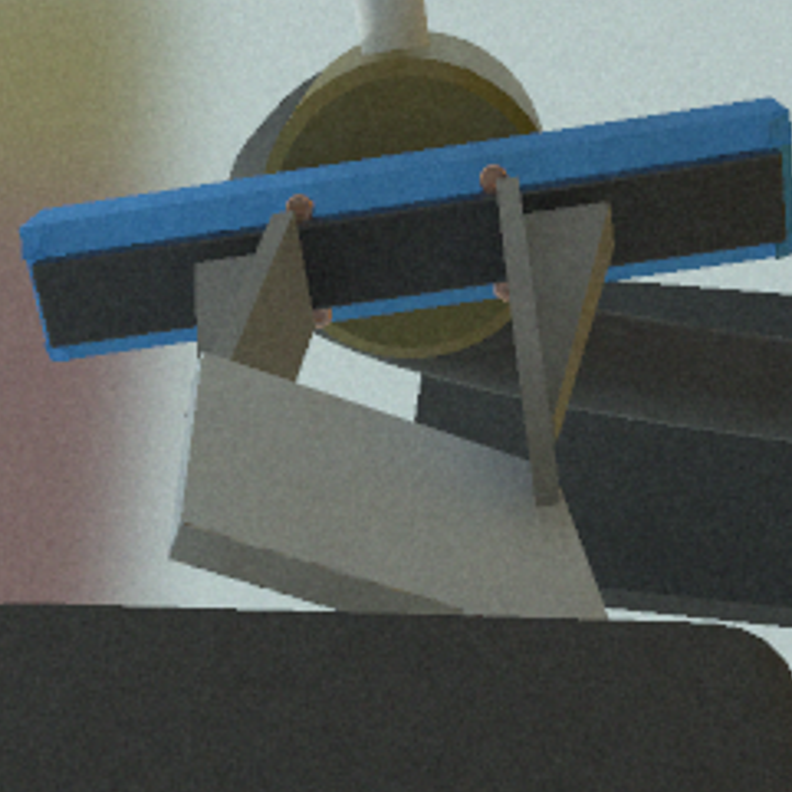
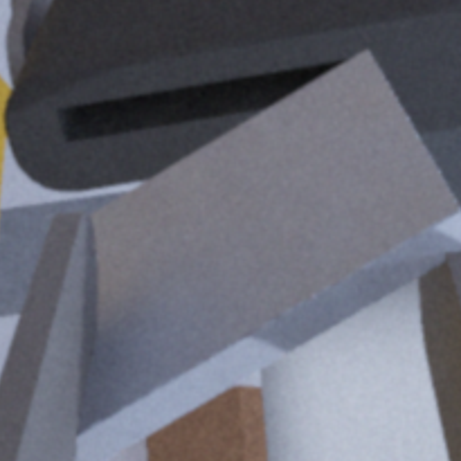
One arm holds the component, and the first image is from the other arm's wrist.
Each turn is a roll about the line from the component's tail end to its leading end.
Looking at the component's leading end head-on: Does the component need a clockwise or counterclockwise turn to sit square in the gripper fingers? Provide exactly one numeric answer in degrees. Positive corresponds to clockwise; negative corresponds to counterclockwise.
-30
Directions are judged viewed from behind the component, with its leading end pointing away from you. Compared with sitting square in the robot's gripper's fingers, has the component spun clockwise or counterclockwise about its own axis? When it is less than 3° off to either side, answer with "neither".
counterclockwise
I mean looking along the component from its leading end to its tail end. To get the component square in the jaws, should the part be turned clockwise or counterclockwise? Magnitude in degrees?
30° counterclockwise
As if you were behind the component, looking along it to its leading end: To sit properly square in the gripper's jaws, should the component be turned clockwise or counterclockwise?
clockwise
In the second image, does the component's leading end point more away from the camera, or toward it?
away
